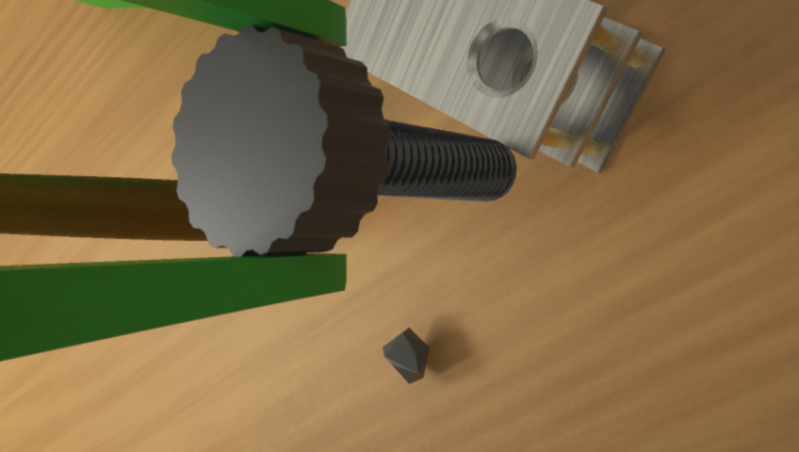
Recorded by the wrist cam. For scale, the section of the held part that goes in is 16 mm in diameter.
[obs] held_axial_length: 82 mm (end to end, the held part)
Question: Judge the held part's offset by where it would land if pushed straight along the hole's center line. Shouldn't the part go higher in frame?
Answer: Yes
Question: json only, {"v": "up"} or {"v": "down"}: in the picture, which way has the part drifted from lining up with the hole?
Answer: {"v": "down"}
